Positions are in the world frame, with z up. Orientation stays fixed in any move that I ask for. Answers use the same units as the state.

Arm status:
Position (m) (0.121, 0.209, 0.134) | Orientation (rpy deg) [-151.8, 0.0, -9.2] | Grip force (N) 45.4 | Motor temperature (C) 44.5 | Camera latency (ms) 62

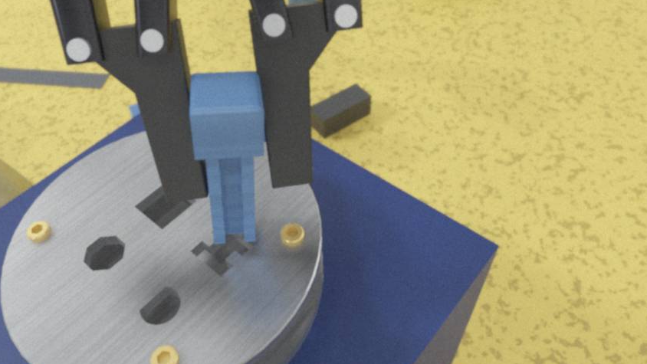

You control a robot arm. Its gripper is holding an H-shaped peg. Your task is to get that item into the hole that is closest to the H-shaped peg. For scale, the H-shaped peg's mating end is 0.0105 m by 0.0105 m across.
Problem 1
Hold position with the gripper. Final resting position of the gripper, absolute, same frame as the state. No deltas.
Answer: (0.121, 0.209, 0.134)
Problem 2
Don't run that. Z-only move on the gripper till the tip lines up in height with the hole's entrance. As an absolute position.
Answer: (0.121, 0.209, 0.130)
